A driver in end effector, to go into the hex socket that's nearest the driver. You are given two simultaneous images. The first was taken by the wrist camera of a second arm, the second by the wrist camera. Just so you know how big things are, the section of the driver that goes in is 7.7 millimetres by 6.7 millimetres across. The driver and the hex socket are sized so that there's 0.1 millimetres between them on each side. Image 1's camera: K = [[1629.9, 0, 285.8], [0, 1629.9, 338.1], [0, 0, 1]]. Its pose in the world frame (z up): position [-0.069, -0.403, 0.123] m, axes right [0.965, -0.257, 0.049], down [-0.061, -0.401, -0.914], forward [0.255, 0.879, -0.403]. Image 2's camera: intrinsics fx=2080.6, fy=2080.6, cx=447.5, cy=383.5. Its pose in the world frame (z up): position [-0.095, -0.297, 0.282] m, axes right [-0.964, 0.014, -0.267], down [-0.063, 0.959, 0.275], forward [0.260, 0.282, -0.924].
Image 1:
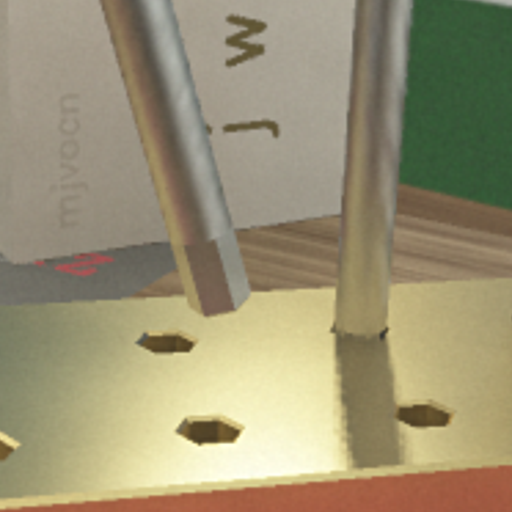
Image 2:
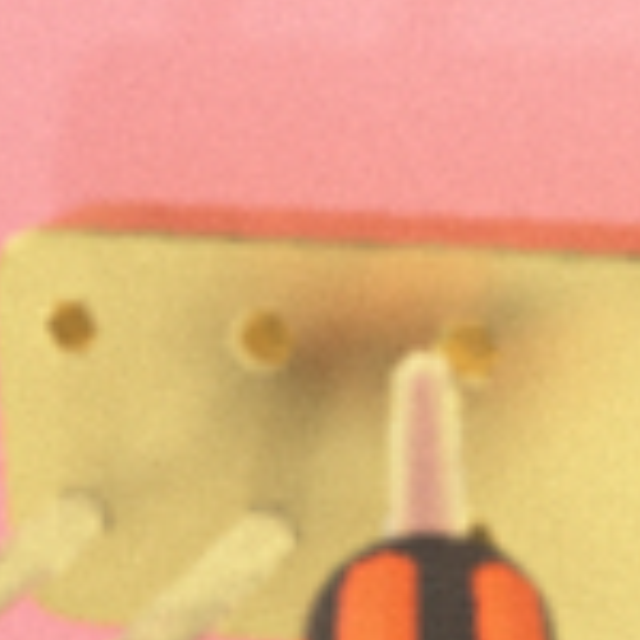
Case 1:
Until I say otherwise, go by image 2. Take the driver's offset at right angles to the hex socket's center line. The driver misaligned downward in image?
No

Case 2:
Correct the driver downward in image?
Yes

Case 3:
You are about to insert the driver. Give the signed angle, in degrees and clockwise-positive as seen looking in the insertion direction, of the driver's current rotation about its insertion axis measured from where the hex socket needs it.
+15°

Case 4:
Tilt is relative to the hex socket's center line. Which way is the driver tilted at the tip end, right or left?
Left
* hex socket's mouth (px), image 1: (209, 429)
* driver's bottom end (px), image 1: (221, 304)
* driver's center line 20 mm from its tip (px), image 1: (178, 153)
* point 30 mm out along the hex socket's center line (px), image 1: (217, 203)
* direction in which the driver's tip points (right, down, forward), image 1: [0.23, 0.86, 0.45]
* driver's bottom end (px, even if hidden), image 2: (424, 379)
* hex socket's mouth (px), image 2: (466, 352)
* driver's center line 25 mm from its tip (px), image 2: (426, 443)
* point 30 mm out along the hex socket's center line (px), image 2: (400, 419)
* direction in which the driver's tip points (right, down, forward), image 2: [-0.02, -0.29, 0.96]
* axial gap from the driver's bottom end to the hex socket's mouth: 17.5 mm
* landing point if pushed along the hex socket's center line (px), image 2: (462, 342)
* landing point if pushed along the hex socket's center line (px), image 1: (216, 433)

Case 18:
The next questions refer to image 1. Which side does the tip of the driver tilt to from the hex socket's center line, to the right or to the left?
right
